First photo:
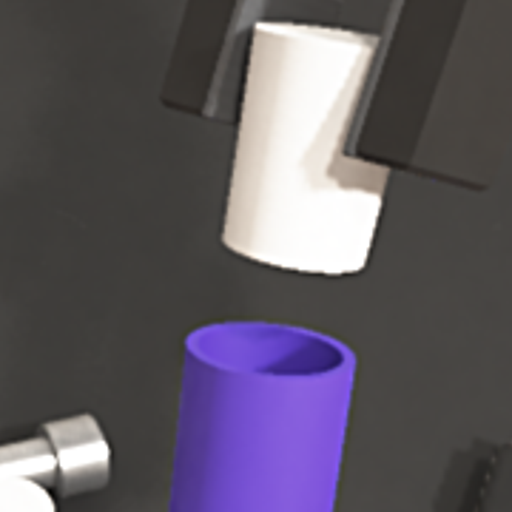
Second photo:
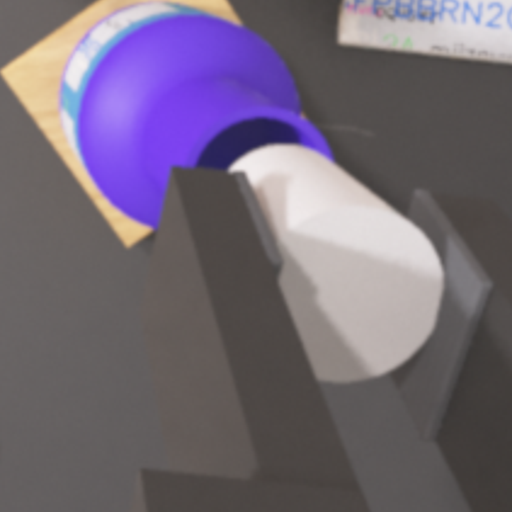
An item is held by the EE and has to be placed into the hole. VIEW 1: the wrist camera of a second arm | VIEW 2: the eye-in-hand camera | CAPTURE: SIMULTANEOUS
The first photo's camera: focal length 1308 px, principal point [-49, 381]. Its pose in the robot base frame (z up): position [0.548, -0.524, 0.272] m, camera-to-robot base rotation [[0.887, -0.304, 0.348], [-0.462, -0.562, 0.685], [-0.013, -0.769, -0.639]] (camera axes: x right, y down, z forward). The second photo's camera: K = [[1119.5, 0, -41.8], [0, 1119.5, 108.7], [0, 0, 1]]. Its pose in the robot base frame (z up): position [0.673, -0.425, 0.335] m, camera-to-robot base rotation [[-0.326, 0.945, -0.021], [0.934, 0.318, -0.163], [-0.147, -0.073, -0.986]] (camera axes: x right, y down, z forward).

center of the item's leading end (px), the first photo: [292, 250]
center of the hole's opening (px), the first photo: [269, 349]
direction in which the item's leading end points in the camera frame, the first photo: [-0.11, 0.93, 0.36]
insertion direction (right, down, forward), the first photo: [-0.03, 0.93, 0.37]
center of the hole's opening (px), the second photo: [258, 183]
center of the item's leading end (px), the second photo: [280, 211]
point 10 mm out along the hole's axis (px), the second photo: [277, 199]
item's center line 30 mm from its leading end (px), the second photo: [344, 291]
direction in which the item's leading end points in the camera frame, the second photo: [0.02, -0.24, 0.97]
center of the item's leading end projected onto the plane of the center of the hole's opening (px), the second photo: [249, 184]
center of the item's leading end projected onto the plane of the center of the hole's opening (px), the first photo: [278, 351]

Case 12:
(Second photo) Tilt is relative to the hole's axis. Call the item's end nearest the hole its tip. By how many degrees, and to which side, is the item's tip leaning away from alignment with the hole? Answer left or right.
3.1 degrees, right

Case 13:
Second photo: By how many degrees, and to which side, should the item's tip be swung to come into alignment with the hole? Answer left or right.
3.1 degrees, left

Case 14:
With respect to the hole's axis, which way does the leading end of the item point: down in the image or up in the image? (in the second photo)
up

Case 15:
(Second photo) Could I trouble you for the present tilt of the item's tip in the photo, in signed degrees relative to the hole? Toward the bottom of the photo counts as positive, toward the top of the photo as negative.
-3.4°

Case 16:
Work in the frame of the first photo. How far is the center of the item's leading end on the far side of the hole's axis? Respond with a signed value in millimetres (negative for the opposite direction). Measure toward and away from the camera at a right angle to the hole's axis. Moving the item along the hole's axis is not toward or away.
-1

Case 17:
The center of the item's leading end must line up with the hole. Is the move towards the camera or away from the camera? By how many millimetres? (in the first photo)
away, 1 mm
